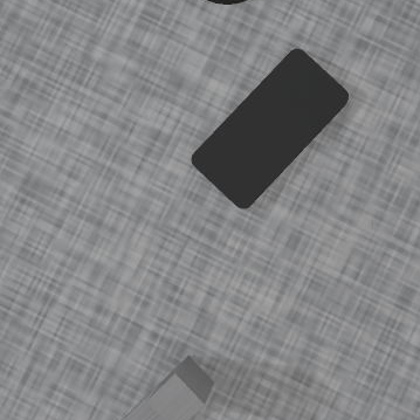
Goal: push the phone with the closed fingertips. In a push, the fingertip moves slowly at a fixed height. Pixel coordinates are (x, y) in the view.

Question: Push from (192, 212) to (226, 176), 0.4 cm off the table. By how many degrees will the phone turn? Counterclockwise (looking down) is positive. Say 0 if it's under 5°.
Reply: 0
